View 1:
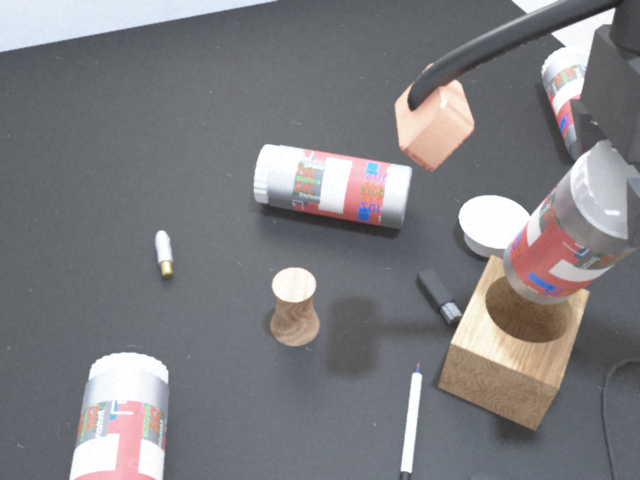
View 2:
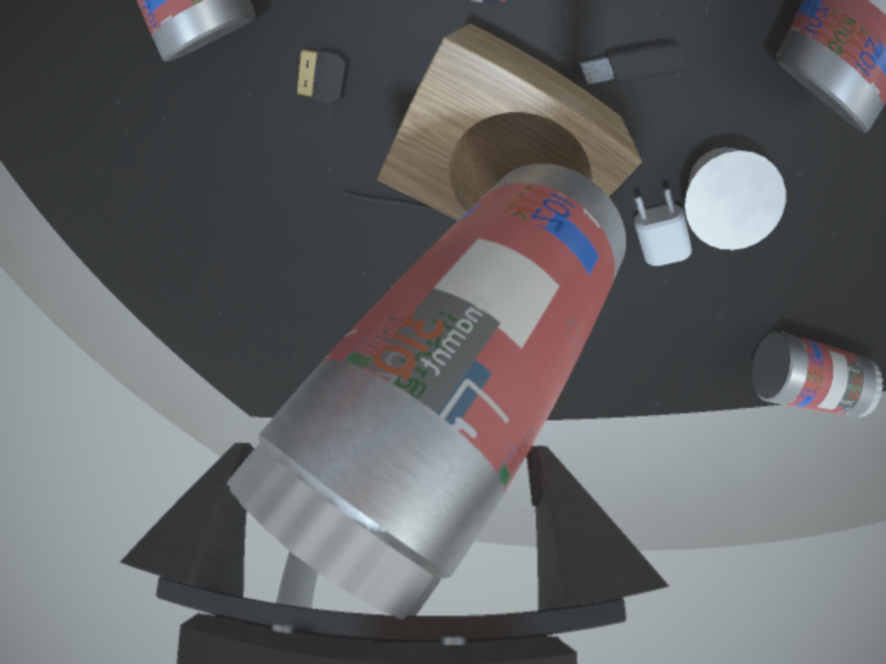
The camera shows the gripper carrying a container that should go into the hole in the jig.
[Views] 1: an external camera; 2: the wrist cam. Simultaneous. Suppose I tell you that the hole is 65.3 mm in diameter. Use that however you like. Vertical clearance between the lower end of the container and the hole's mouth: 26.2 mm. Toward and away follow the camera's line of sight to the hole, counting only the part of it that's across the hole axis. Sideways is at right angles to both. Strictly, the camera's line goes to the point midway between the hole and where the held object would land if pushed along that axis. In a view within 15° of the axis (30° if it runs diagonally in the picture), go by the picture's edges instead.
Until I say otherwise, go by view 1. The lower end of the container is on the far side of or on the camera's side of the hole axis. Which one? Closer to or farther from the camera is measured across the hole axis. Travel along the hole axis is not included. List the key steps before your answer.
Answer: View 1: leading end at x=541, y=267, hole at x=528, y=306
View 2: leading end at x=556, y=228, hole at x=520, y=179
Let g be the gap along the axis, d the offset away from view 1's camera, and s the offset to the right in view 1
s ≈ -2.3 mm
In view 1 it looks 31.1 mm out along the axis: 0.64 g + 0.77 d = 31.1
In view 2 it looks 17.9 mm across the axis (right is positive): 0.9 d - 0.43 s = 17.9
Solving: g = 26.0 mm, d = 18.8 mm
Final answer: Far side
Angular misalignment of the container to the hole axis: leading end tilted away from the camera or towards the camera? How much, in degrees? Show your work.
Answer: Leading end at x=541, y=267
50 mm back along its center line: x=567, y=242
If it were straight, that would be at x=560, y=220
The difference has a component of 14.2 px towards the camera
At about 1.01 px/mm, that's 14.2 / 1.01 = 14.1 mm
Its back end leans asin(14.1 / 50) = 16° that way, so its leading end points away from the camera
Final answer: Away, 16 degrees
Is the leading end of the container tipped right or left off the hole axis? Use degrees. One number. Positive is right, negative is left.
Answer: -11
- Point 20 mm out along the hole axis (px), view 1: x=535, y=290
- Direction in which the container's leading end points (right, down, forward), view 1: [-0.05, 0.38, 0.93]
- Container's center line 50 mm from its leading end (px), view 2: x=502, y=305
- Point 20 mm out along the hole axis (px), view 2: x=516, y=200
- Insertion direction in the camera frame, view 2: [0.23, -0.79, 0.57]
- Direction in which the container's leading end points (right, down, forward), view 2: [0.55, -0.70, 0.45]
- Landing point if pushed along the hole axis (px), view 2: x=556, y=197
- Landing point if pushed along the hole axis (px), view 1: x=532, y=288
